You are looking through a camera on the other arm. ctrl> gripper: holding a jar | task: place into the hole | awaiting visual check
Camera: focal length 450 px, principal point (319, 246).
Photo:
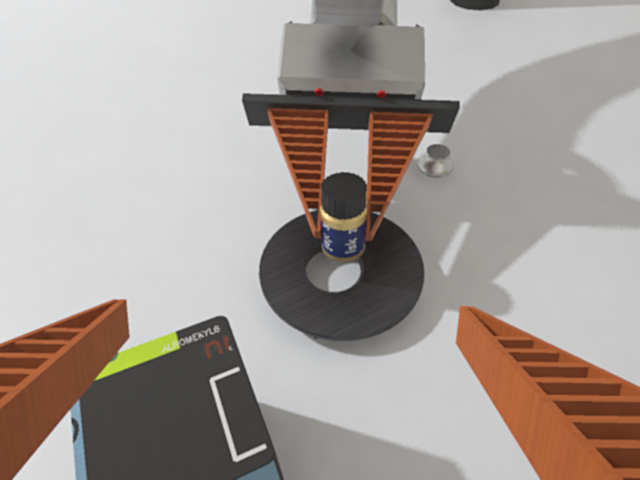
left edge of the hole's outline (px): (306, 267)

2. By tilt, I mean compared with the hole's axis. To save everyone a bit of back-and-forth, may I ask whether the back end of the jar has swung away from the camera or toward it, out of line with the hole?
Away

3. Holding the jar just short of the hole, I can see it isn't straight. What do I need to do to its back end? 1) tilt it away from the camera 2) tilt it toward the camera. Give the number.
2
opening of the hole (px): (333, 267)
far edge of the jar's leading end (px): (343, 235)
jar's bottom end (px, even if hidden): (343, 248)

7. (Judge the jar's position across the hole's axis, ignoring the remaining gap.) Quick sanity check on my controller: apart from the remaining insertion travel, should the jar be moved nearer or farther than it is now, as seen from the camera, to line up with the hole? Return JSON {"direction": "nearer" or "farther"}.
{"direction": "nearer"}

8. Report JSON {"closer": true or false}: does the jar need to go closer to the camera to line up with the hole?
{"closer": true}
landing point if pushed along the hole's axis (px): (343, 262)
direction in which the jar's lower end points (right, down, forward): [0.04, 0.68, 0.73]
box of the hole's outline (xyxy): [306, 247, 360, 290]
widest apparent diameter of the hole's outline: 54 px
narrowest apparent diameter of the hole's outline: 43 px

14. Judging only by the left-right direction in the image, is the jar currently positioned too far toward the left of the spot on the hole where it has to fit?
No
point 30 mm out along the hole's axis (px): (333, 232)
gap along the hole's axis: 12.6 mm
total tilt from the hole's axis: 3°
